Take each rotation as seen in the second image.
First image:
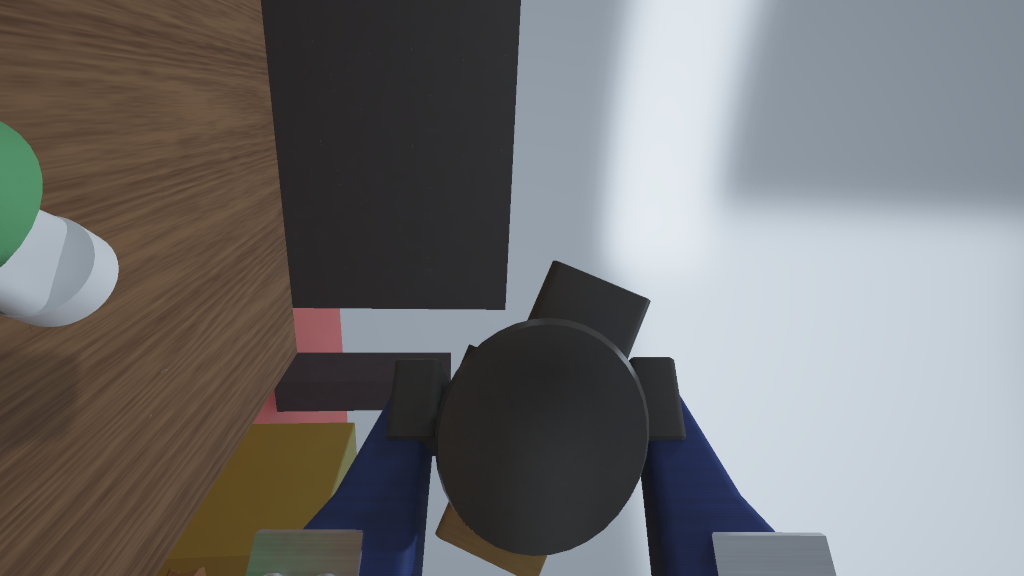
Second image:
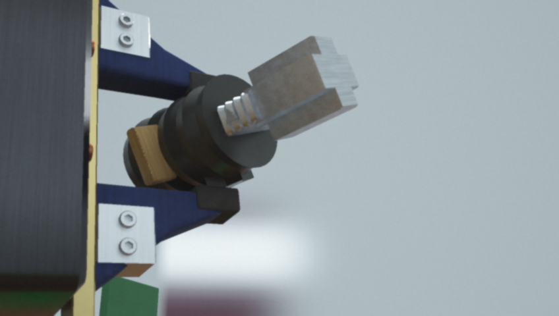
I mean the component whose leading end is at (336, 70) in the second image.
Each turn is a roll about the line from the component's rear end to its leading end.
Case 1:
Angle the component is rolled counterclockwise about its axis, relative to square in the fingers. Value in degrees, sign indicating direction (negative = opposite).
+24

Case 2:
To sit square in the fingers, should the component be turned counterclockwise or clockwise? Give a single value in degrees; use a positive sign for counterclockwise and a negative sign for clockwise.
-24
